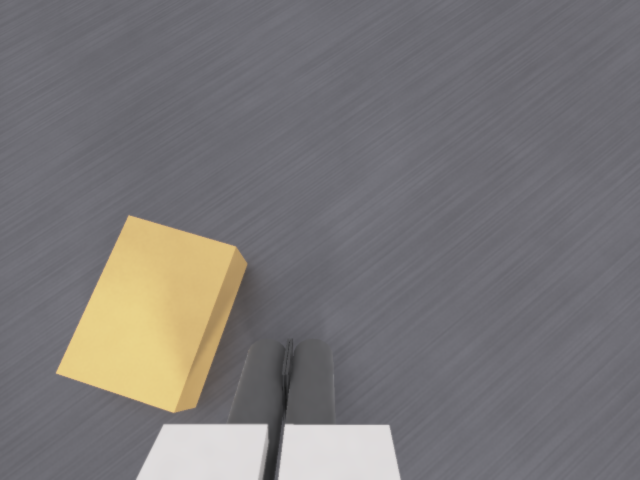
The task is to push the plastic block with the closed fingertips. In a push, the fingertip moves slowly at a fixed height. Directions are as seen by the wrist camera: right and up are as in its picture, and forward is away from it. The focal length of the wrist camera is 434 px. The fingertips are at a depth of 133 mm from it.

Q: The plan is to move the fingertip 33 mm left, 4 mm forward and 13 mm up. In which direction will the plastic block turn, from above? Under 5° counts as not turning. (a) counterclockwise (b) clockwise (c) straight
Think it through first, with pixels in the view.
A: The push goes from (290, 365) to (186, 320).
In the view, it goes mostly left.
The center of mass is at (162, 312).
The push's line passes through the center of mass.
Pushing left, through the center of mass, slides it with almost no turn.
Answer: c

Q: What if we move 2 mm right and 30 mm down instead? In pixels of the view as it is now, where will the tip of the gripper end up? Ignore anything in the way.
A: (295, 461)

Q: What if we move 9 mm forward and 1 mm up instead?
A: (292, 353)

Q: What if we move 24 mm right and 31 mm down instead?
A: (370, 466)
